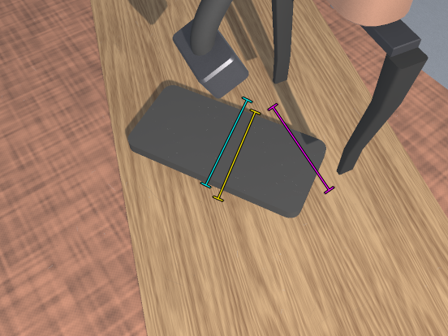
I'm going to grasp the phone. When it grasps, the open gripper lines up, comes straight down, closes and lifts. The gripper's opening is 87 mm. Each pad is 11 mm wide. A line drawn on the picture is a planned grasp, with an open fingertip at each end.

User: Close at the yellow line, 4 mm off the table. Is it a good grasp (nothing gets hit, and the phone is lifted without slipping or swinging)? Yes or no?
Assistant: Yes
